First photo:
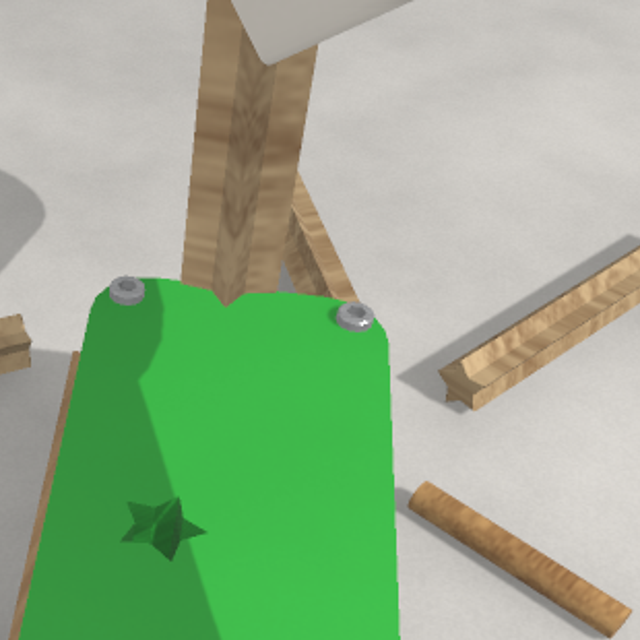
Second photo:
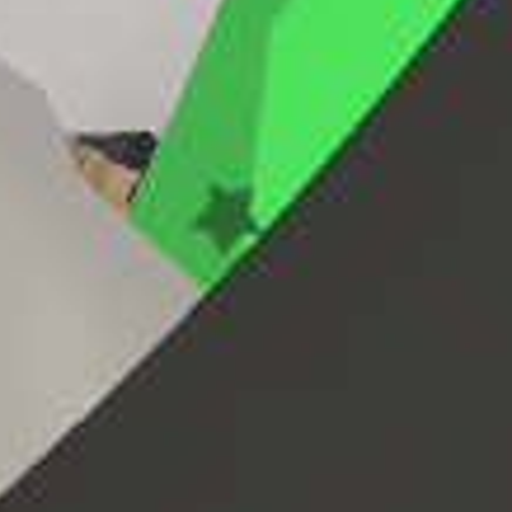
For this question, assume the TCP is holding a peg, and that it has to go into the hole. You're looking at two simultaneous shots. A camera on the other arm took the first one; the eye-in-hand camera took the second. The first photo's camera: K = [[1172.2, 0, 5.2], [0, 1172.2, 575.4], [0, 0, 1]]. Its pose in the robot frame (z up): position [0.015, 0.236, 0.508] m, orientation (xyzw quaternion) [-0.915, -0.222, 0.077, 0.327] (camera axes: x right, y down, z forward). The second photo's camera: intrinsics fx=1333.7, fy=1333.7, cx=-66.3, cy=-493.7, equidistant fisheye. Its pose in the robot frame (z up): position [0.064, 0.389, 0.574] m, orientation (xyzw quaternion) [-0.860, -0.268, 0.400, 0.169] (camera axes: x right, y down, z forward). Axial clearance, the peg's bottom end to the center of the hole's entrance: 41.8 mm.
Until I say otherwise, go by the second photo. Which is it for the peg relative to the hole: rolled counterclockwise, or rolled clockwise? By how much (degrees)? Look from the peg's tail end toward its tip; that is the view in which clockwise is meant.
20 degrees clockwise
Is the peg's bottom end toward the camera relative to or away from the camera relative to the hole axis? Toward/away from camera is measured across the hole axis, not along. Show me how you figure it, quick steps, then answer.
The second photo: tip at [105, 195], hole at [227, 216]
The first photo: tip at [229, 280], hole at [160, 526]
Let g be the gap along the axis, d the offset away from the second photo's camera, and s the offset downward in the second photo
s ≈ 0.3 mm
In the second photo it looks 15.2 mm out along the axis: 0.43 g + 0.9 d = 15.2
In the first photo it looks 28.5 mm out along the axis: 0.67 g - 0.18 d - 0.72 s = 28.5
Solving: g = 42.0 mm, d = -3.2 mm
So: Toward
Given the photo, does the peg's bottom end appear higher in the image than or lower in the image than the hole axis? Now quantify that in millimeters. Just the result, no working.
0.3 mm lower
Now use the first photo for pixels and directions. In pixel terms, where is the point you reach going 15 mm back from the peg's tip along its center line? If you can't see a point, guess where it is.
[245, 155]
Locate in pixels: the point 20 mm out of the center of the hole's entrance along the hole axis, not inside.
[177, 421]
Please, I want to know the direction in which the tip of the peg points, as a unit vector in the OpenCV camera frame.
[0.03, 0.67, 0.74]
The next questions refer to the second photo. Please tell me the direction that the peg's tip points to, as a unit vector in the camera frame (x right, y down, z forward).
[0.61, 0.55, 0.58]
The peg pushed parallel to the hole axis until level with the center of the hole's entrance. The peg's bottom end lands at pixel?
[245, 221]
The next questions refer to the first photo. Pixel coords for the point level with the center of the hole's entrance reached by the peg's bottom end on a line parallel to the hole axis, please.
[184, 526]
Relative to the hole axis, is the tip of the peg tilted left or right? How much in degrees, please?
3 degrees right
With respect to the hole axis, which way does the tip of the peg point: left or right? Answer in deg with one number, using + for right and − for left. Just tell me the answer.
3
